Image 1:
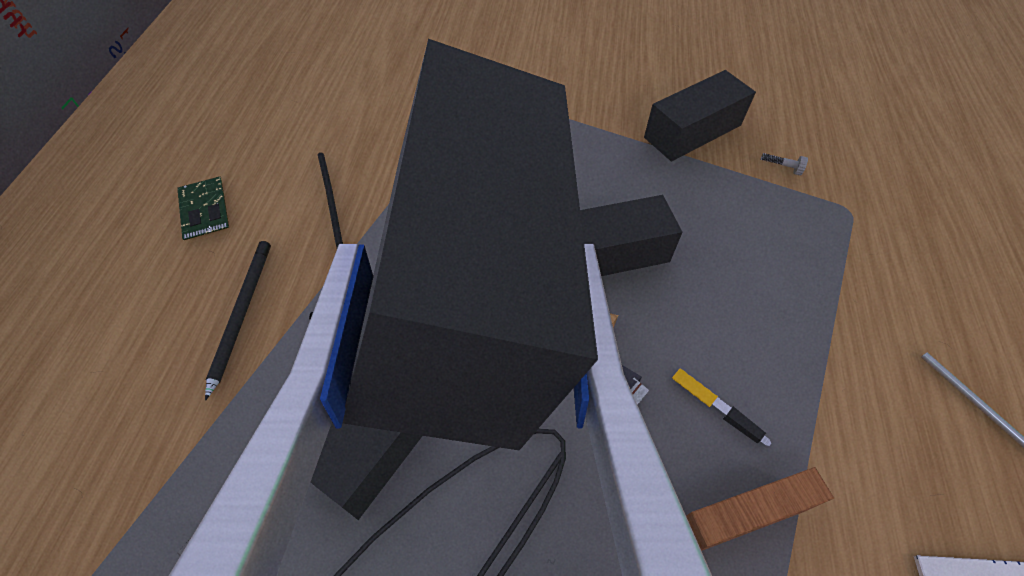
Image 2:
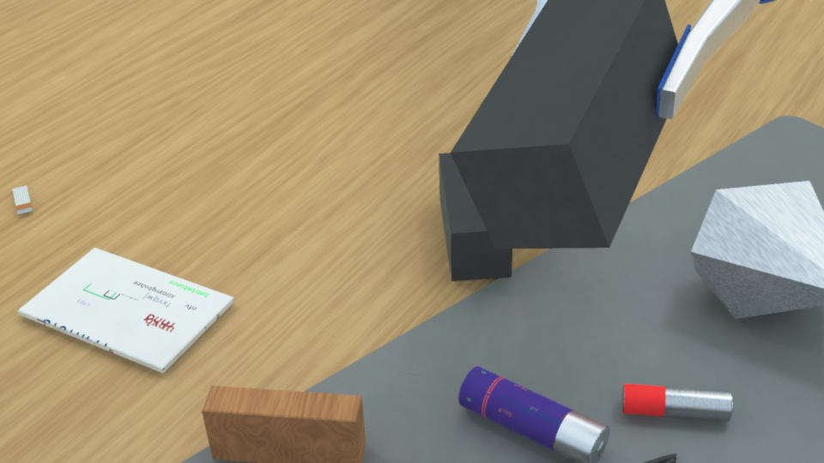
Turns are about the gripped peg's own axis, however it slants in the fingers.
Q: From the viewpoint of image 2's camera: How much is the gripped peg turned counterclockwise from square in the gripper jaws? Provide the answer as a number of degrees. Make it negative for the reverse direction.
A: 20
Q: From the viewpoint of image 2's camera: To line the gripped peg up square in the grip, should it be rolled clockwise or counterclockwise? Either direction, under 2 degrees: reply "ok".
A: clockwise
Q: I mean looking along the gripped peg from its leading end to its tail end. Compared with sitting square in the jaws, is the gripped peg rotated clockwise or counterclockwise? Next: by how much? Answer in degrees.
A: counterclockwise, 20 degrees
